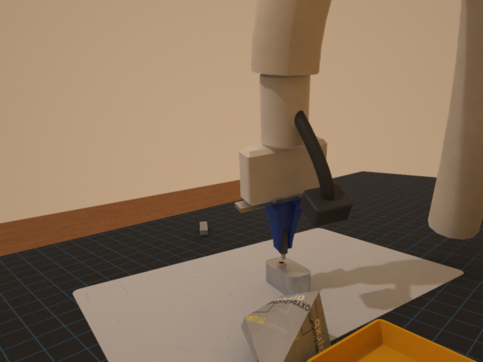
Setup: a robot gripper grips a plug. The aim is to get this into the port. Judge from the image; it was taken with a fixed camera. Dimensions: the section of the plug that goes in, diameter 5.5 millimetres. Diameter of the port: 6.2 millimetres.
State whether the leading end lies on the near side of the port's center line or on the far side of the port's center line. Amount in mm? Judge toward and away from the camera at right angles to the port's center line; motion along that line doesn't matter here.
Unclear from this view: somewhere between 5.0 mm to the near side and 10.0 mm to the far side. I'd look again from closer, or from another side.
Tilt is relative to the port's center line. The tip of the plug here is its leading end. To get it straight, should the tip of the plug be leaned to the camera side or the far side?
Lean it 13° to the camera side.
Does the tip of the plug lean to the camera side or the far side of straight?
It leans to the far side, by 13°.
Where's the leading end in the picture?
(283, 259)
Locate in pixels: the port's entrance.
(281, 262)
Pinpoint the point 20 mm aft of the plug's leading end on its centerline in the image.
(283, 245)
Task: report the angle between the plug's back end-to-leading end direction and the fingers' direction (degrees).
0
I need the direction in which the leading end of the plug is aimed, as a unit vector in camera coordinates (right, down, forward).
[0.04, 0.92, 0.40]
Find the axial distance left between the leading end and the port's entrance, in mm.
5.2
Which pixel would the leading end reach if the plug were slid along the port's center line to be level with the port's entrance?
(283, 263)
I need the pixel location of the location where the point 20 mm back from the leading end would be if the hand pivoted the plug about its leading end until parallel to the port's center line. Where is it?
(283, 244)
